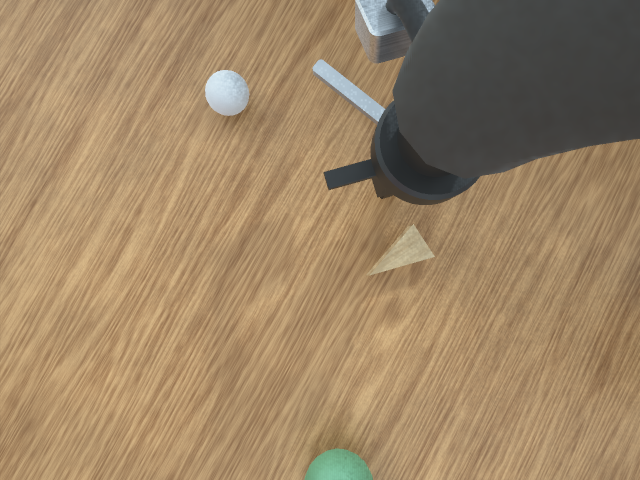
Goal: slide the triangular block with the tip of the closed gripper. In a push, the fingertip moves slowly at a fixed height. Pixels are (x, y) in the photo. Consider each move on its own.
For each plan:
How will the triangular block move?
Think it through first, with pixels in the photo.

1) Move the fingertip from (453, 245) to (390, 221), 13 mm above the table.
Center of mass: (402, 252)
Looking along the push, its line passes 23 mm right of the center of mass.
Pushing on the right turns it counterclockwise.
Answer: It slides, and turns counterclockwise by about 35° (seen from above).

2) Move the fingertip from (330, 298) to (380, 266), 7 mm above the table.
Center of mass: (402, 252)
The line of the push goes through the center of mass.
That leaves almost no lever to turn it.
Answer: It slides along with almost no turn.
